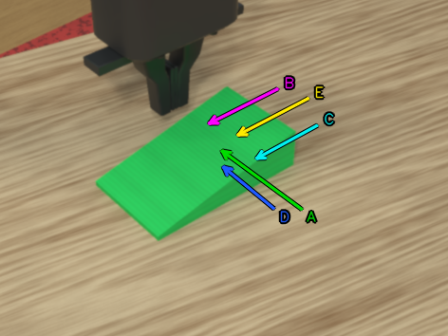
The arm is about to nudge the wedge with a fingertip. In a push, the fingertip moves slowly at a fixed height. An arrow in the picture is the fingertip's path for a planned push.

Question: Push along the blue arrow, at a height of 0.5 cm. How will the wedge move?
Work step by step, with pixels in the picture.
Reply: The push goes from (273, 208) to (223, 167).
In the picture, it goes mostly left.
The center of mass is at (212, 154).
The push's line passes through the center of mass.
Pushing left, through the center of mass, slides it with almost no turn.
Answer: It slides along with almost no turn.
